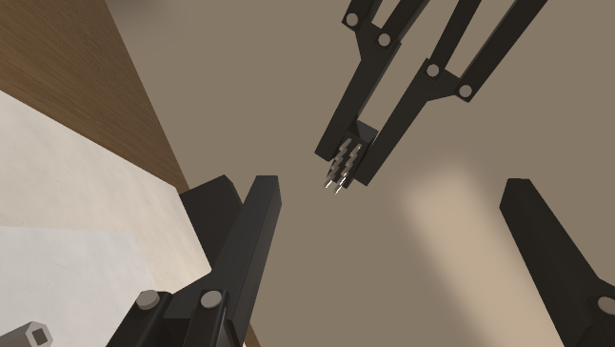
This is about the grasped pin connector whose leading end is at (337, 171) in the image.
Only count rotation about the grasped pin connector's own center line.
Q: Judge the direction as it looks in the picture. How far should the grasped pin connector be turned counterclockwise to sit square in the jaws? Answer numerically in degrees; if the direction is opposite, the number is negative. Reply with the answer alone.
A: -5
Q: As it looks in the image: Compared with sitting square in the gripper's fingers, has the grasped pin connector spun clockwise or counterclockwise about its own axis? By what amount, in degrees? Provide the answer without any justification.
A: 5 deg counterclockwise
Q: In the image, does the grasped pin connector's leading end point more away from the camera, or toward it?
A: toward
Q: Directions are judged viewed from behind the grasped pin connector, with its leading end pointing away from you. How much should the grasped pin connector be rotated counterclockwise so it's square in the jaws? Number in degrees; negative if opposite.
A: 5
